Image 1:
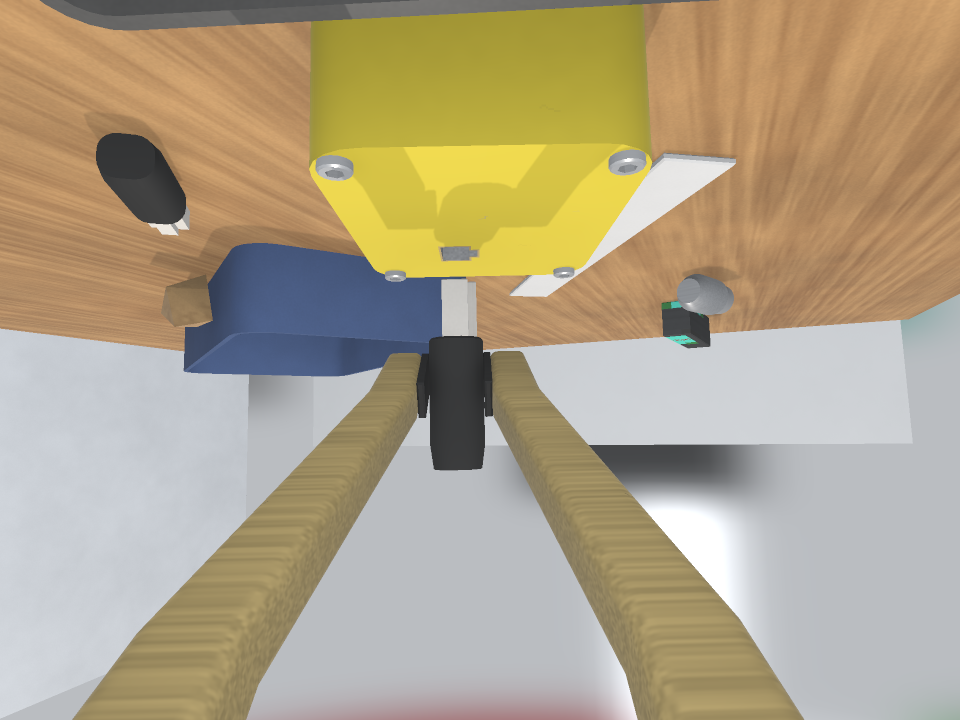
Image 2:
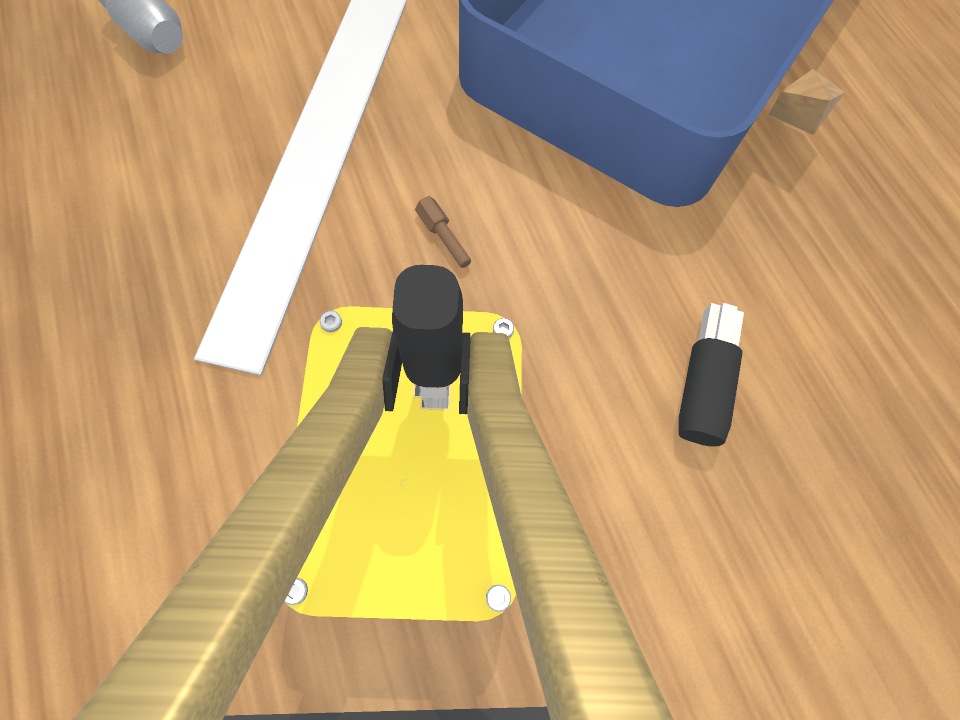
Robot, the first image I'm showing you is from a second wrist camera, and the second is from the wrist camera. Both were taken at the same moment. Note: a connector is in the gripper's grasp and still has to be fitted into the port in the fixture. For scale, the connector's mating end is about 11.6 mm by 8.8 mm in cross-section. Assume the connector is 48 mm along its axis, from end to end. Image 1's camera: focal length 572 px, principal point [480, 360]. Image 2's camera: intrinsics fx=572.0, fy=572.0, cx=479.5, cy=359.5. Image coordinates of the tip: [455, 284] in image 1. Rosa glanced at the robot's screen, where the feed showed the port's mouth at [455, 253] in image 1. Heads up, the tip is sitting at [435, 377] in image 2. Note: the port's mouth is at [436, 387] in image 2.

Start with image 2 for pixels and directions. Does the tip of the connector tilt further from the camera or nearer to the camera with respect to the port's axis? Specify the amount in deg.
0.0°
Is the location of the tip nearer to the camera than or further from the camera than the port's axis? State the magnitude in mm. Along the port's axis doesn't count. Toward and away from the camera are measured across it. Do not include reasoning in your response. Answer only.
0.1 mm nearer
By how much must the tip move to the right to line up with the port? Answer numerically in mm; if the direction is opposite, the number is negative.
-0.2
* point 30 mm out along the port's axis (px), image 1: [457, 365]
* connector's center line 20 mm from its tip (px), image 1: [456, 358]
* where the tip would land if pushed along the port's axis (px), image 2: [436, 387]
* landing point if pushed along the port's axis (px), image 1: [454, 253]
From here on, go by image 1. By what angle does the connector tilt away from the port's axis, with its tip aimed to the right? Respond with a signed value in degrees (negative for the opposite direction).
0.0
